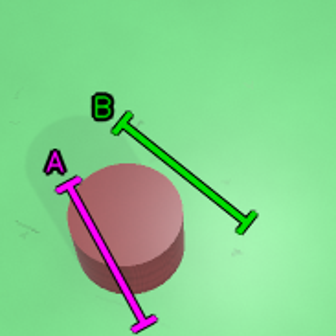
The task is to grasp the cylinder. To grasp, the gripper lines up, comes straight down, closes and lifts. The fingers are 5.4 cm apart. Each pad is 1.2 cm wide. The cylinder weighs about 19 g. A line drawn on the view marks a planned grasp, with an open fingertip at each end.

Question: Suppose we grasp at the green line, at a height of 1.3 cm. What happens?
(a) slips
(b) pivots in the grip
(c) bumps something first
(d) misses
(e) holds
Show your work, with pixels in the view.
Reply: Open fingertips: (122, 123) and (246, 222)
Way in: clear.
Between the pads: nothing. They close 0.2 cm to the side of it.
Answer: d
